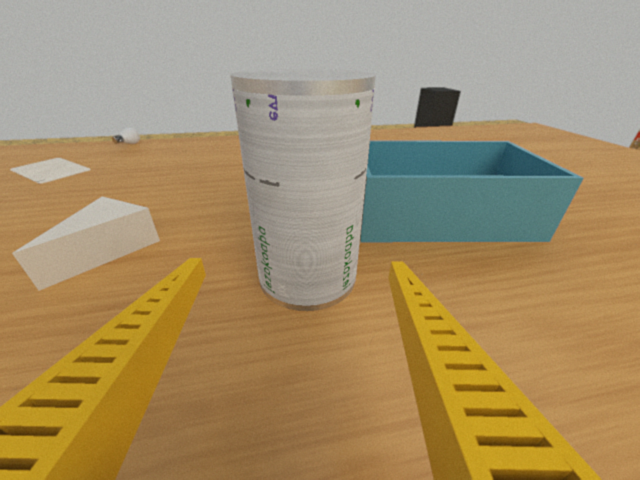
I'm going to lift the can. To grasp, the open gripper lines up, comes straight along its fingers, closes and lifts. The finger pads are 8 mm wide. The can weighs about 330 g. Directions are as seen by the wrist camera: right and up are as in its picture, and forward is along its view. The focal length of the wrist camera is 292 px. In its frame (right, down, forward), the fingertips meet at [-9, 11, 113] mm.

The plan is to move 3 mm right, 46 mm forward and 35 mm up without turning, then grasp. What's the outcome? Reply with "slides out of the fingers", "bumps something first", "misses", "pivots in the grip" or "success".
success

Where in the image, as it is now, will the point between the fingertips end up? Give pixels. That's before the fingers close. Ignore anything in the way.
[309, 195]

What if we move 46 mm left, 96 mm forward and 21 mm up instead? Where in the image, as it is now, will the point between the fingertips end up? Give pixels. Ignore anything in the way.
[243, 226]

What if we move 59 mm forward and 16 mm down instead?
[304, 285]

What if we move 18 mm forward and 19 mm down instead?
[299, 307]

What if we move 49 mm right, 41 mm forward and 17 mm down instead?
[394, 292]
